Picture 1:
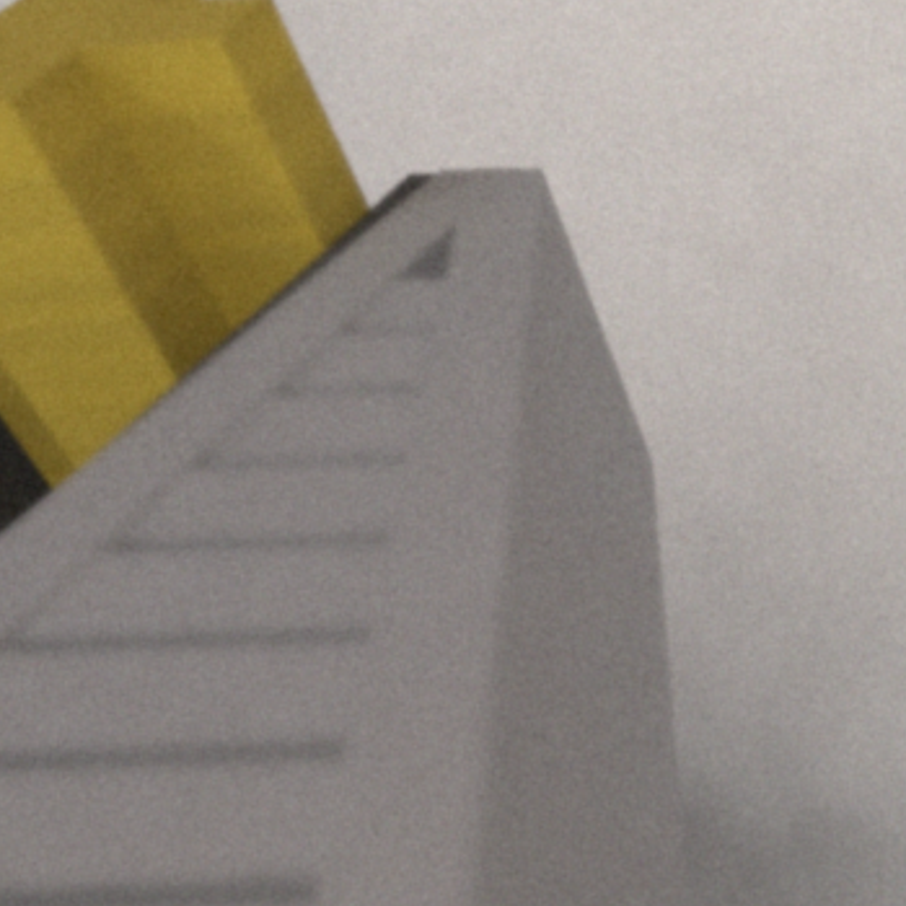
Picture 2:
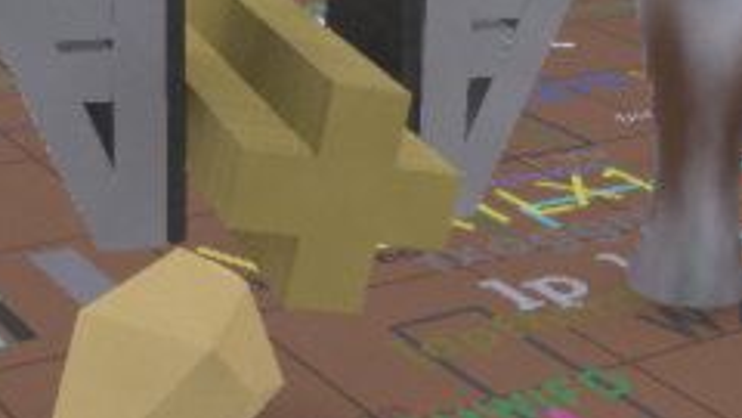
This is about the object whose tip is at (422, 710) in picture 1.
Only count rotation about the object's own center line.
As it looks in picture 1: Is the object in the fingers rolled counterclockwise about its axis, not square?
yes

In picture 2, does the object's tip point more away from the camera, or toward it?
toward

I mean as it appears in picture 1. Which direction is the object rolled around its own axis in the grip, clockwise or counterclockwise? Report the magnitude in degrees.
12 degrees counterclockwise

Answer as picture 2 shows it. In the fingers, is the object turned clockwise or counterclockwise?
clockwise

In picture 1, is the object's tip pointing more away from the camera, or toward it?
away
